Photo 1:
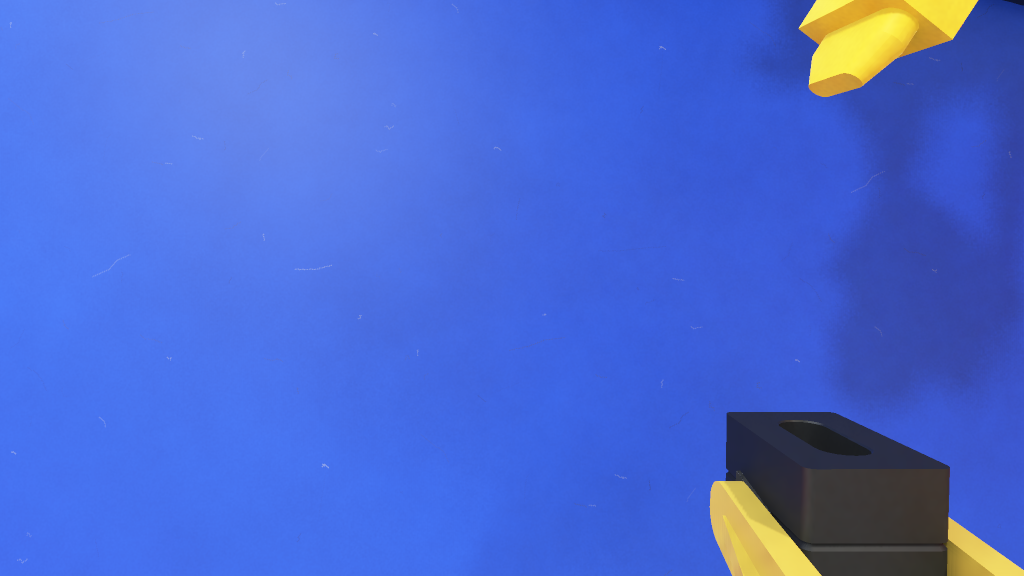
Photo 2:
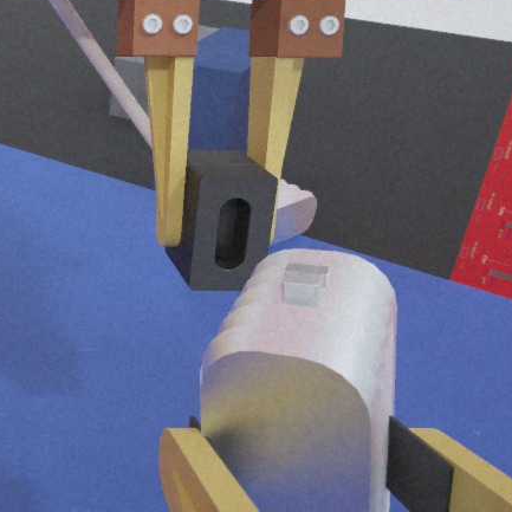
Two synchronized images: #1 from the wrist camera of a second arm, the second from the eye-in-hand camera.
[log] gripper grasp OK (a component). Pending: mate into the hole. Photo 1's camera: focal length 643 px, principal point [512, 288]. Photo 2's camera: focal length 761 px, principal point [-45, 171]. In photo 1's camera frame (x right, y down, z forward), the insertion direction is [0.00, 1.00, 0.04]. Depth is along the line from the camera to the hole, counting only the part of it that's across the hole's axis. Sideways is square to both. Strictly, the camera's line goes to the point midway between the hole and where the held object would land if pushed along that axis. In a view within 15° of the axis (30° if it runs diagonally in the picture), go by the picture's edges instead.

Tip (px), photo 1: [834, 85]
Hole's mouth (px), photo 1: [821, 435]
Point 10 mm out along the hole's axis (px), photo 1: [822, 374]
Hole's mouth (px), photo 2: [232, 235]
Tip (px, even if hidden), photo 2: [337, 325]
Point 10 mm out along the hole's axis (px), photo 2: [246, 249]
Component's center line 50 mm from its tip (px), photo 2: [294, 467]
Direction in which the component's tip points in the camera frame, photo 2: [0.53, -0.25, 0.81]
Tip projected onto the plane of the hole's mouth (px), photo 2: [236, 223]
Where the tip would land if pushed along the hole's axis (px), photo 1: [826, 441]
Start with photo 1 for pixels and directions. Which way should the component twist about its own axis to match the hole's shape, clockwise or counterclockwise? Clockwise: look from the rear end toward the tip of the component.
Clockwise
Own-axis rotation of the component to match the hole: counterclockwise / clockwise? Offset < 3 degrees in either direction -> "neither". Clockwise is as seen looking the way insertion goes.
Clockwise
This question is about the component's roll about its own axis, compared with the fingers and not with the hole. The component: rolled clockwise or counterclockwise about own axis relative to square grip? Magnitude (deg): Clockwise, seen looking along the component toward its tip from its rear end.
Counterclockwise, 7 degrees
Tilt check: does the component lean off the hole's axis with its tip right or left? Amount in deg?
Left, 29 degrees
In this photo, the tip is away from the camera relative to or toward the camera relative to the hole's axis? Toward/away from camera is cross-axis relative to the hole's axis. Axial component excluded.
Toward
